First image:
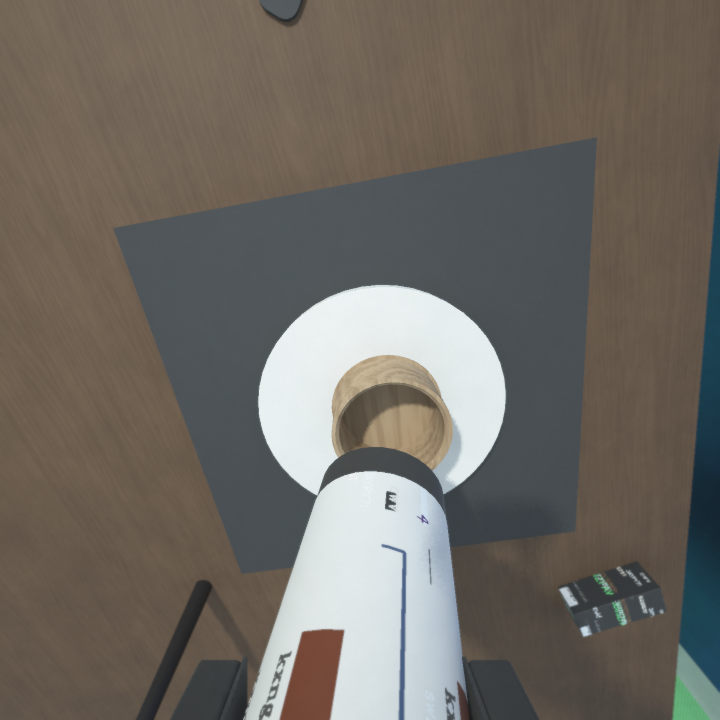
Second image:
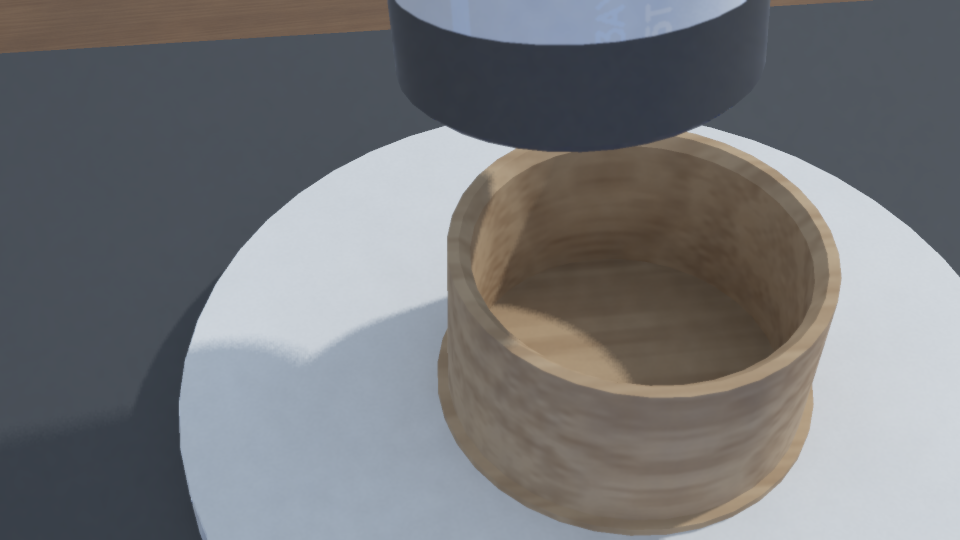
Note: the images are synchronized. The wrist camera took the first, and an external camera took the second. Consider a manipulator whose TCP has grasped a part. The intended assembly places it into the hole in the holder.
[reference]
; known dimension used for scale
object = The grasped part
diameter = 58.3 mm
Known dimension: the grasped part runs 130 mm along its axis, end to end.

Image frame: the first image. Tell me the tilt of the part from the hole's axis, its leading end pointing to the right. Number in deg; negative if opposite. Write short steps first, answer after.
Leading end at x=381, y=493
50 mm back along its center line: x=369, y=601
If it were straight, that would be at x=392, y=595
The difference has a component of 23.5 px to the left
At about 2.89 px/mm, that's 23.5 / 2.89 = 8.1 mm
Its tail end leans asin(8.1 / 50) = 9° that way, so its leading end points to the right
Answer: 9
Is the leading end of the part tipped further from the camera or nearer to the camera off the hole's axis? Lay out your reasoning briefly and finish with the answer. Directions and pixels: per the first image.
If it were straight, the part would be seen about 41° from end-on
It's seen about 45° from end-on
Its tail end leans 45 - 41 = 4° further from the camera, so its leading end points nearer to the camera
Answer: Nearer
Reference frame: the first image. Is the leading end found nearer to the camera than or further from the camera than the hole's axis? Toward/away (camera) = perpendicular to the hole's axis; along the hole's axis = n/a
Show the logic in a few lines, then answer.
The first image: leading end at x=381, y=493, hole at x=392, y=435
The second image: leading end at x=578, y=65, hole at x=642, y=245
Let g be the gap along the axis, d the offset away from the first image's camera, and s the offset to the right in the first image
s ≈ -10.0 mm
In the first image it looks 26.1 mm out along the axis: 0.53 g + 0.85 d + 0.04 s = 26.1
In the second image it looks 27.1 mm out along the axis: 0.73 g - 0.21 d - 0.65 s = 27.1
Solving: g = 31.5 mm, d = 11.5 mm
Answer: Further
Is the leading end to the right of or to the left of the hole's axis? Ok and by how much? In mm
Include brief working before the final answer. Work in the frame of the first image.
Leading end at x=381, y=493, hole at x=392, y=435
Gap along the axis ≈ 31.5 mm
Pushed straight in, it lands at x=377, y=455
Its miss has a component of 17.7 px to the left
Scale that way ≈ 1.77 px/mm
Offset = 17.7 / 1.77 = 10.0 mm
Answer: 10.0 mm left
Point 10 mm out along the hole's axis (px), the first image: x=394, y=445
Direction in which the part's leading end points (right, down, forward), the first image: [0.15, -0.40, 0.90]
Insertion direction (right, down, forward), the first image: [0.00, -0.32, 0.95]
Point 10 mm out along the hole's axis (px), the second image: x=648, y=202
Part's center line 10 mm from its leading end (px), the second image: x=577, y=7
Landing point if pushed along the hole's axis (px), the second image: x=566, y=212
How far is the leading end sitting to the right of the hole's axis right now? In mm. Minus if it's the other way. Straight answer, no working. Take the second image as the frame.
-13.9
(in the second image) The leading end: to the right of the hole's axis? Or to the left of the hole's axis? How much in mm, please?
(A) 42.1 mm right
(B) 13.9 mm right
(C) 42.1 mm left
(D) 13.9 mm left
D
